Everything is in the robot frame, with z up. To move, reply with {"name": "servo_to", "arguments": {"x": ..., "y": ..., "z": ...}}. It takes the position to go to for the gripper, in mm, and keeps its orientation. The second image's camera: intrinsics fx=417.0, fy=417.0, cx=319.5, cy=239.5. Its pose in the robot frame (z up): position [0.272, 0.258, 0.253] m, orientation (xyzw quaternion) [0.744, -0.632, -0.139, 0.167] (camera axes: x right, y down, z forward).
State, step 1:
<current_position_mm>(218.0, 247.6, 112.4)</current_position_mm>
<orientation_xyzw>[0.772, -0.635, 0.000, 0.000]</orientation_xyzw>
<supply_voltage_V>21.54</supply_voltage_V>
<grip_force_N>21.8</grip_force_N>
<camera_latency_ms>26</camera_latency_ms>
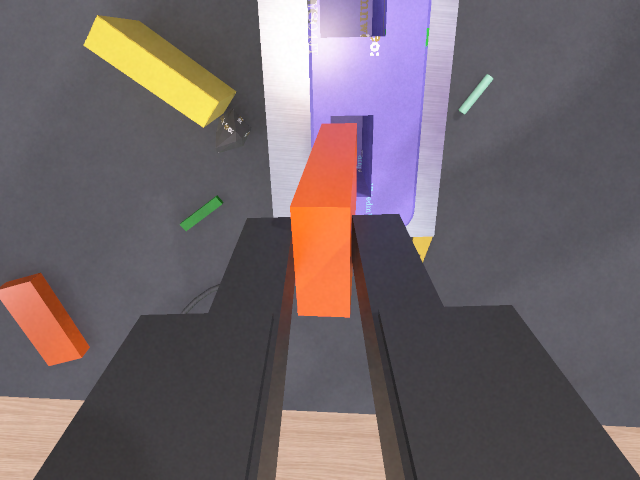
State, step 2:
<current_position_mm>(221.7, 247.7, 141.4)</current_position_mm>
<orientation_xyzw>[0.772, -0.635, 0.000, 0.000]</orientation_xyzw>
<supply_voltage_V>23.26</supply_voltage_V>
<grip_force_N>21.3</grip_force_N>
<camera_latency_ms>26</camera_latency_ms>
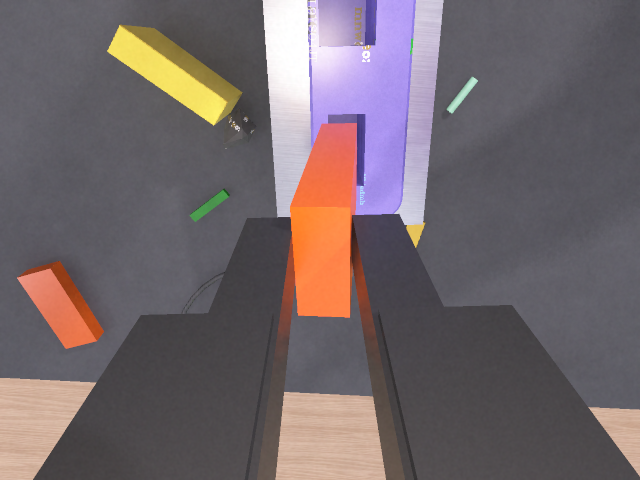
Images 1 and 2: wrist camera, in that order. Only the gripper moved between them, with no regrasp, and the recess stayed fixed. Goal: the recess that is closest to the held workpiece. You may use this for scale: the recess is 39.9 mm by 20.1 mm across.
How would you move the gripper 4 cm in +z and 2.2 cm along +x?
{"name": "servo_to", "arguments": {"x": 243.7, "y": 247.7, "z": 181.4}}

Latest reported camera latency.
26 ms
